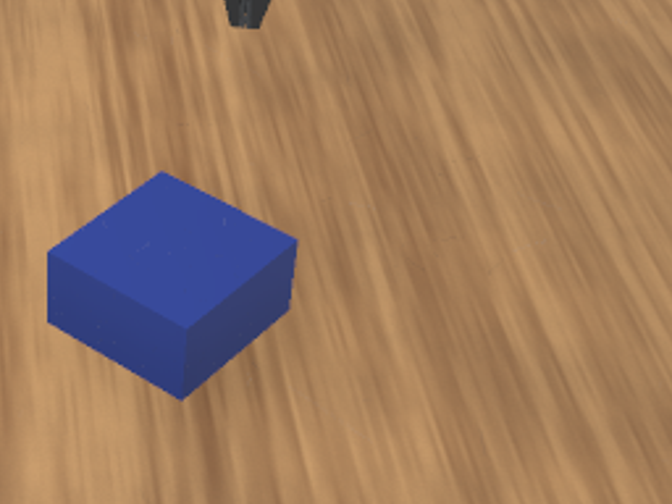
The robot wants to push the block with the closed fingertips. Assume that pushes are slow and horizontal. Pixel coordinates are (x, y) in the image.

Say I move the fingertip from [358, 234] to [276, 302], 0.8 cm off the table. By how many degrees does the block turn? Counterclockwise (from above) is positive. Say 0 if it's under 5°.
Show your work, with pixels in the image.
In the image, it goes mostly left.
The center of mass is at [171, 281]. Projected to the push's height, it's at [170, 296].
The push's line passes below the center of mass.
Pushing left, below the center of mass, turns it clockwise.
Answer: -17
